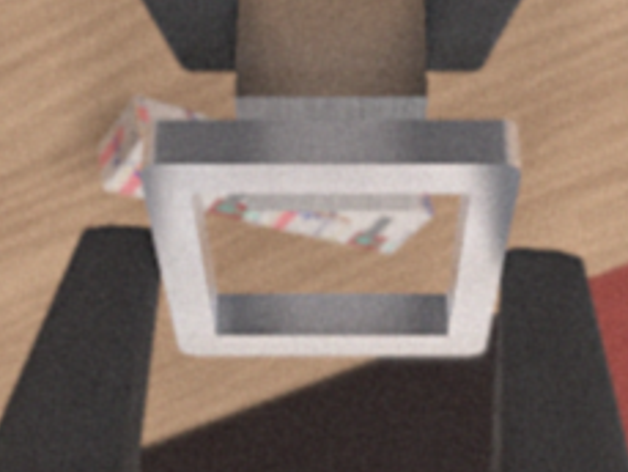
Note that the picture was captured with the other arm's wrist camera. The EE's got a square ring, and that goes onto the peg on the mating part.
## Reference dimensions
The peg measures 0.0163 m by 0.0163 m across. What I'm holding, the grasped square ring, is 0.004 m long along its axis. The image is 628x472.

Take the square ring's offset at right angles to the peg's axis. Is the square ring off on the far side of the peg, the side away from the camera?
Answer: No
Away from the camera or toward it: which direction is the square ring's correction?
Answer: Away from the camera.
